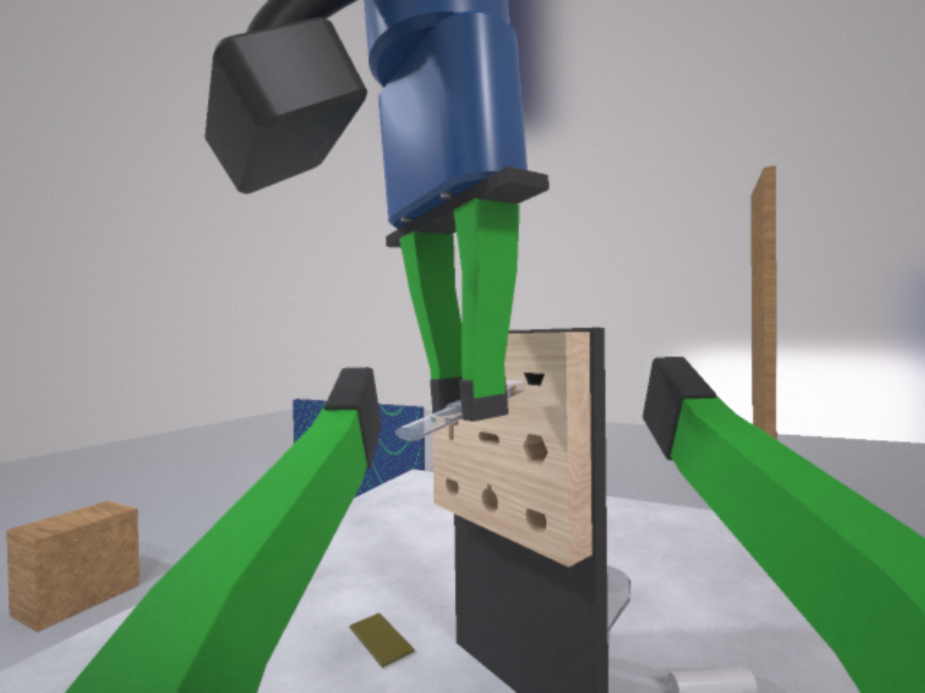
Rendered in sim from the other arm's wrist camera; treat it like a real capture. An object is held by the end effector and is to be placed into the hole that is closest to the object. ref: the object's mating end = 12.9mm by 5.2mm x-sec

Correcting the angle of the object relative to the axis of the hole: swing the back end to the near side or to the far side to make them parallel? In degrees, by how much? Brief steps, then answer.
If it were straight, the object would be seen about 44° from end-on
It's seen about 40° from end-on
Its back end leans 44 - 40 = 4° to the near side, so its leading end points to the far side
So: far side, 4°
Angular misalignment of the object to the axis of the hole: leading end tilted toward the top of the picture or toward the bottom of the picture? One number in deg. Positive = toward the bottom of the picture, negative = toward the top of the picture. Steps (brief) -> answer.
Leading end at (520, 384)
50 mm back along its center line: (450, 415)
If it were straight, that would be at (439, 393)
The difference has a component of 22.8 px toward the bottom of the picture
At about 2.36 px/mm, that's 22.8 / 2.36 = 9.7 mm
Its back end leans asin(9.7 / 50) = 11° that way, so its leading end points toward the top of the picture
So: -11
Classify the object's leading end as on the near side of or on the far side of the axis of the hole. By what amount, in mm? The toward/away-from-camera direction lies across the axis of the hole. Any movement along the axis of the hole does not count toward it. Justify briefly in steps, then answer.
Leading end at (520, 384), hole at (534, 379)
Gap along the axis ≈ 10.4 mm
Pushed straight in, it lands at (534, 382)
Its miss has a component of 0.4 px to the far side
Scale that way ≈ 1.46 px/mm
Offset = 0.4 / 1.46 = 0.3 mm
So: far side, 0.3 mm
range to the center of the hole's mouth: 23.5 cm
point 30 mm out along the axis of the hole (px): (491, 383)
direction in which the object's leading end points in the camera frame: [0.68, -0.20, 0.70]
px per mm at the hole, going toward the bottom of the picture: 1.9
